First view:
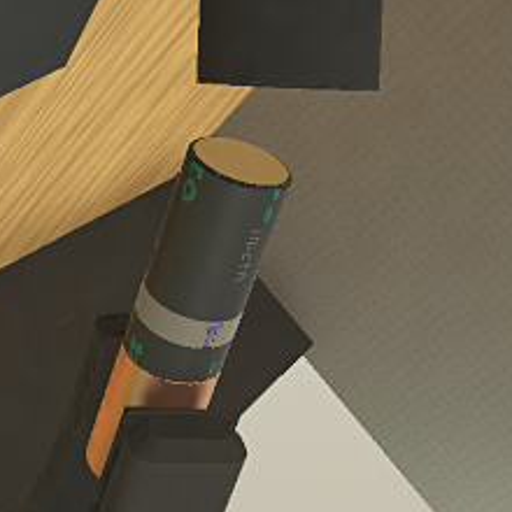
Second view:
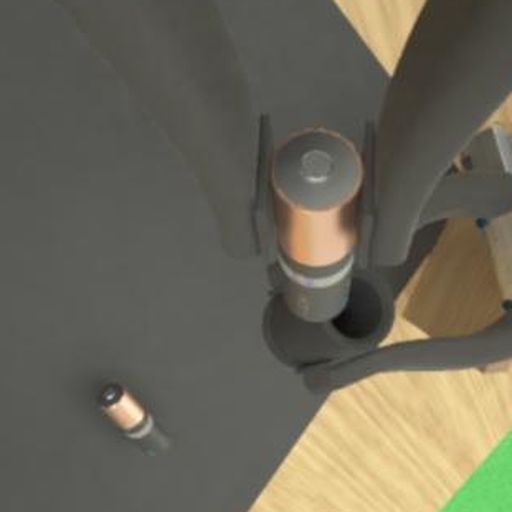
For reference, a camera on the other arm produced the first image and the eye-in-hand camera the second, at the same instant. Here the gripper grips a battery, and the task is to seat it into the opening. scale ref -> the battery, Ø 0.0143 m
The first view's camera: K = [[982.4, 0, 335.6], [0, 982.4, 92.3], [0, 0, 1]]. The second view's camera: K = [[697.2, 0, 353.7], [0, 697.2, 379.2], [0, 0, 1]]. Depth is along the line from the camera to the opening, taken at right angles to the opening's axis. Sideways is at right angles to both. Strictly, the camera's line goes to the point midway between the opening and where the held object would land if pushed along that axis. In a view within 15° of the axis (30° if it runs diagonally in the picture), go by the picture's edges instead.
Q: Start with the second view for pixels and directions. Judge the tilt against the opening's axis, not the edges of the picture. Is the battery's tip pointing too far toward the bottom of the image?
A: Yes
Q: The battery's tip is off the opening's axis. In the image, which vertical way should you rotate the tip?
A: Up
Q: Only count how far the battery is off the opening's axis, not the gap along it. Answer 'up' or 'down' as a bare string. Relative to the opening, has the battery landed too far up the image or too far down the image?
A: up
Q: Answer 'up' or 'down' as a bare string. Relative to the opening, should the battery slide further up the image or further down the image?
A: down
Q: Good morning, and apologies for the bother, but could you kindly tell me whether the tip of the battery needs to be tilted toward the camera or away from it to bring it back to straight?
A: Toward
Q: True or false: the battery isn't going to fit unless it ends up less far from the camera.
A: False
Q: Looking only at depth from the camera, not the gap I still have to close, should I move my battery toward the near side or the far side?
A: Toward the far side.
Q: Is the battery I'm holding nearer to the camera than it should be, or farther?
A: It's nearer than it should be.
